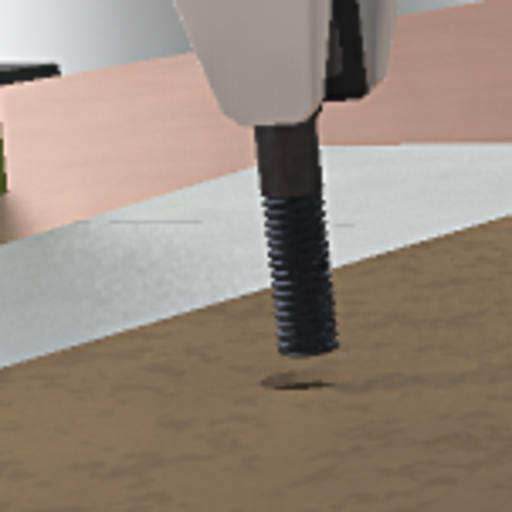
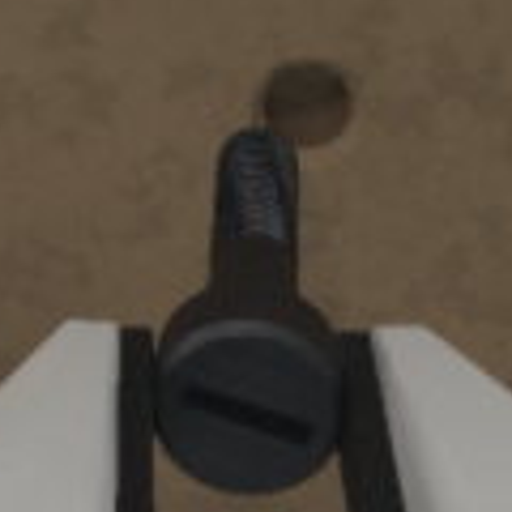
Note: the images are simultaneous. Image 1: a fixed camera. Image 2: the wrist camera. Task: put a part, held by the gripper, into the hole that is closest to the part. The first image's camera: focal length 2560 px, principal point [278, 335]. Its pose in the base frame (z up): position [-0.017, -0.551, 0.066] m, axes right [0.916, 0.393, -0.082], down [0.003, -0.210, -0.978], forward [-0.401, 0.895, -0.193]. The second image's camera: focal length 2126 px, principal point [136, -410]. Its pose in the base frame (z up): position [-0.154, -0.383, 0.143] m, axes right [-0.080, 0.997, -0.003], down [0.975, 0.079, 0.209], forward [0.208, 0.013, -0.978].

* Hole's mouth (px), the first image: [304, 379]
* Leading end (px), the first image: [308, 349]
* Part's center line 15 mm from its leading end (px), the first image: [288, 161]
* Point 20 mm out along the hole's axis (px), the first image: [284, 130]
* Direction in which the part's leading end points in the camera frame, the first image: [0.10, 0.96, 0.26]
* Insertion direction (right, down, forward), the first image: [0.08, 0.98, 0.19]
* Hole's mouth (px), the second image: [308, 113]
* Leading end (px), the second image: [258, 162]
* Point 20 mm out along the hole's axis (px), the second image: [338, 286]
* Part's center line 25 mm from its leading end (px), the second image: [247, 406]
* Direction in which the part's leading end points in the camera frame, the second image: [0.08, -0.21, 0.97]
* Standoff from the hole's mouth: 3.2 mm
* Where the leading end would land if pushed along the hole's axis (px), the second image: [255, 138]
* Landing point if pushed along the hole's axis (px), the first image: [312, 388]
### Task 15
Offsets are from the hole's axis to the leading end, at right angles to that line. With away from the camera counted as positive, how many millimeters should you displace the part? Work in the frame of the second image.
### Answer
-1.2 mm
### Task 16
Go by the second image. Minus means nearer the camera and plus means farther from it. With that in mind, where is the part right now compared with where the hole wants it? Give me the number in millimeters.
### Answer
+1.2 mm
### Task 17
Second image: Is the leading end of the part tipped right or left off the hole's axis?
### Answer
Right
